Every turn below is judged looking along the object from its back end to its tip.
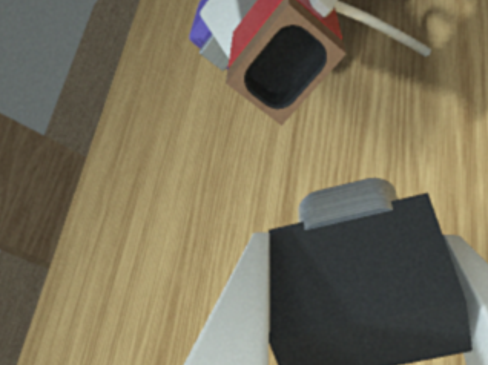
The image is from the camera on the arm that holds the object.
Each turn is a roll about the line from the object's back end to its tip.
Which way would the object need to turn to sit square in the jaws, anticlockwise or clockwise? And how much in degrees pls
16.7 deg clockwise
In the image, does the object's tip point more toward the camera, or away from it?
Away
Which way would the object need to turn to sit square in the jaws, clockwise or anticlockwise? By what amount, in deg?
16.7 deg clockwise
